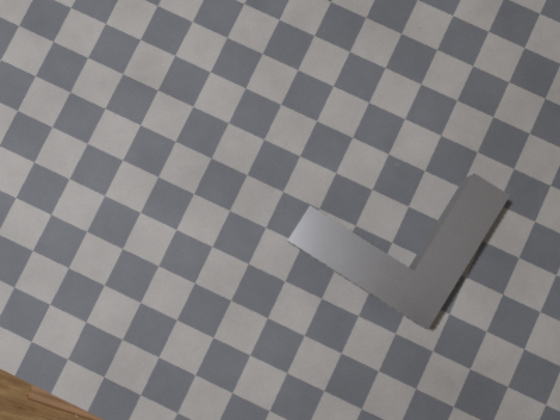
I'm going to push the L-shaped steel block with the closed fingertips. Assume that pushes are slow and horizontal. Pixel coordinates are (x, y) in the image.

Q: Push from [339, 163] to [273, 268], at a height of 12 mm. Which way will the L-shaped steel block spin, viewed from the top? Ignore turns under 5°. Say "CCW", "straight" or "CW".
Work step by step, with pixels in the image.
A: In the image, it goes mostly down.
The center of mass is at [403, 253].
The push's line passes left of the center of mass.
Pushing down, left of the center of mass, turns it counterclockwise.
Answer: CCW
